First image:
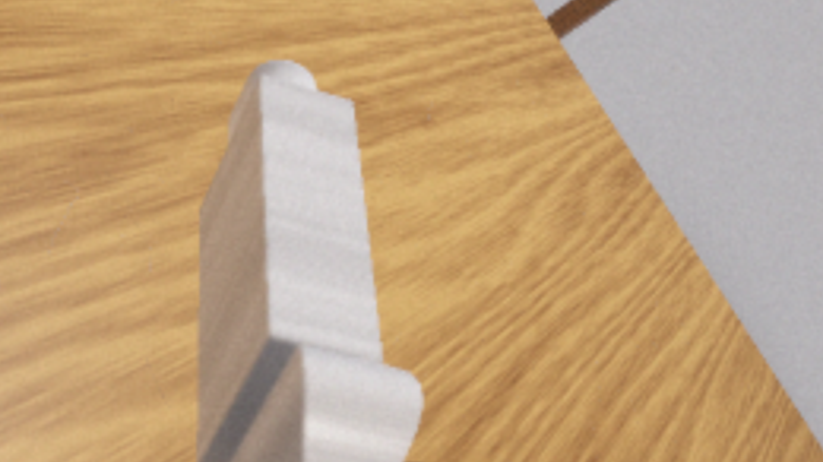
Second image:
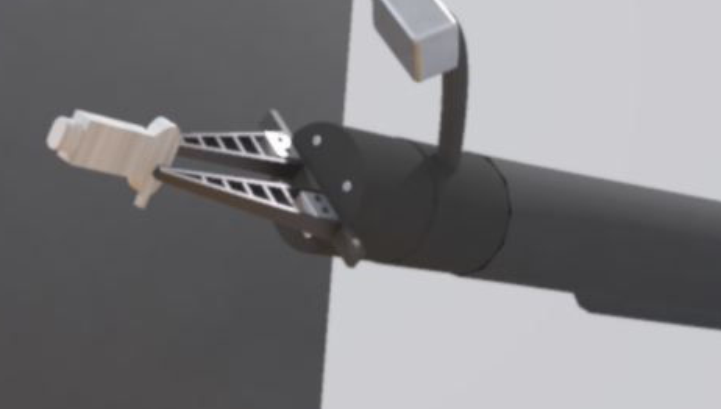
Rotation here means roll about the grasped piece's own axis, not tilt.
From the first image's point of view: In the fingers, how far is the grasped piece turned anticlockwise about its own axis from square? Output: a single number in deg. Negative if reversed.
-22
